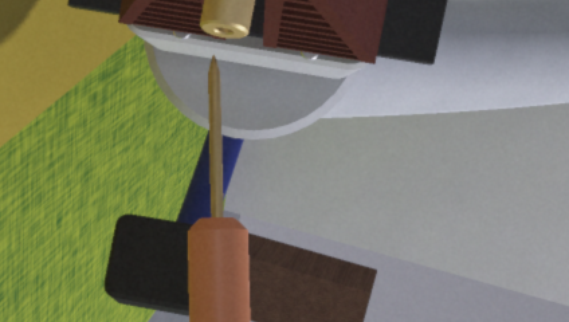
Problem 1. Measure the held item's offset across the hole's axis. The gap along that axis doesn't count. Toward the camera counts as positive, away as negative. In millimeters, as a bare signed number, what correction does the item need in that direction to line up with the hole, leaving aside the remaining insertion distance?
8

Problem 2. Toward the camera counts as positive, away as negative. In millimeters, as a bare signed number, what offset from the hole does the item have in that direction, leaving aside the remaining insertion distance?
-8

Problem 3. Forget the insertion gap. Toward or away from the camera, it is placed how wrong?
Too far away from the camera

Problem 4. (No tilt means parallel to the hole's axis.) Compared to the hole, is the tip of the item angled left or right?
Left.

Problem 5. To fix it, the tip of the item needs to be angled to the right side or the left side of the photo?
It needs to be angled to the right side.

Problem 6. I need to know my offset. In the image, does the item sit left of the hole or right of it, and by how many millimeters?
Left of it, 1 mm
